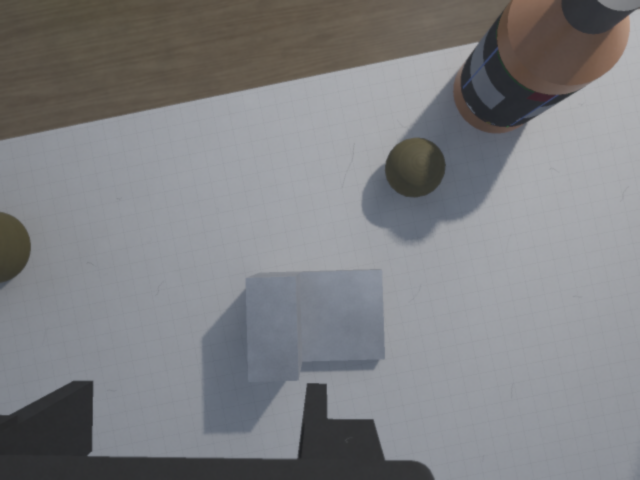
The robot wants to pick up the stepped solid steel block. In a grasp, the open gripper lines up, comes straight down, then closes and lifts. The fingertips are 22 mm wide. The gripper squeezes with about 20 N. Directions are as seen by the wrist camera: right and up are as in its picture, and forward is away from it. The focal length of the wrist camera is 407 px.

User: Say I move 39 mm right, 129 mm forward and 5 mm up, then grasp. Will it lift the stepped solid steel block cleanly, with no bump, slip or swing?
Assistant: No.
